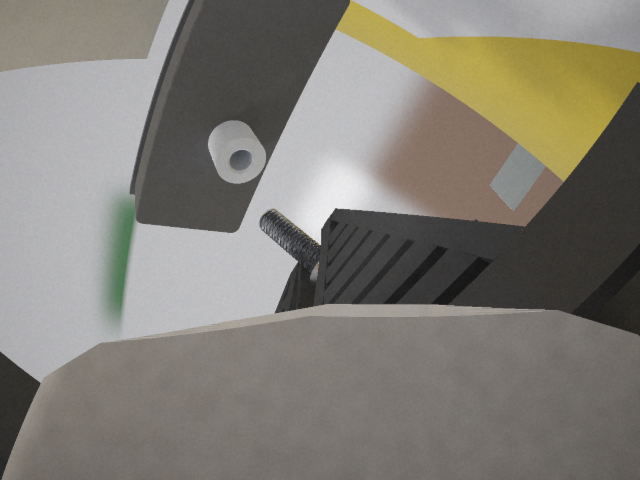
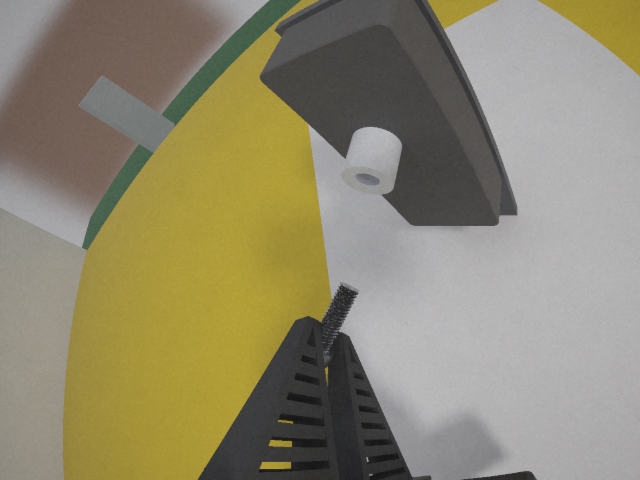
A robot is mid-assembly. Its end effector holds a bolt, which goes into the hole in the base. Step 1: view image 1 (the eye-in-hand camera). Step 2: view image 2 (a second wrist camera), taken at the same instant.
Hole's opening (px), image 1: (241, 161)
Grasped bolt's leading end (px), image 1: (267, 218)
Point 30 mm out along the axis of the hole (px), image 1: (272, 220)
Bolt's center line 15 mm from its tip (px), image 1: (312, 256)
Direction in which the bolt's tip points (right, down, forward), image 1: [-0.70, -0.56, 0.44]
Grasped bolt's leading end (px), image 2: (350, 286)
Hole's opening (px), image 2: (367, 181)
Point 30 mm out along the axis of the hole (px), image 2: (341, 278)
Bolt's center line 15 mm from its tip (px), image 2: (325, 335)
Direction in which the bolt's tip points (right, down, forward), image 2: [0.44, -0.90, -0.03]
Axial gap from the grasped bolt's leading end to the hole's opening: 32 mm
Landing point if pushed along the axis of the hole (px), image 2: (376, 183)
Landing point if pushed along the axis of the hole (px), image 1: (235, 155)

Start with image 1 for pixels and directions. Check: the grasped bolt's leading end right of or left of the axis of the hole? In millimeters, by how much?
Left, 1 mm

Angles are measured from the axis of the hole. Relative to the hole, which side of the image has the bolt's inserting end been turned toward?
Left

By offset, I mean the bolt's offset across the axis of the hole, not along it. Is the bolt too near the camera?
Yes

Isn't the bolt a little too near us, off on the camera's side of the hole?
Yes

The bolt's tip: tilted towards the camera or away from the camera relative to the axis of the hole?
Towards

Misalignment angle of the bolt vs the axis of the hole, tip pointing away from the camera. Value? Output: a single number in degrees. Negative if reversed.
-9.6
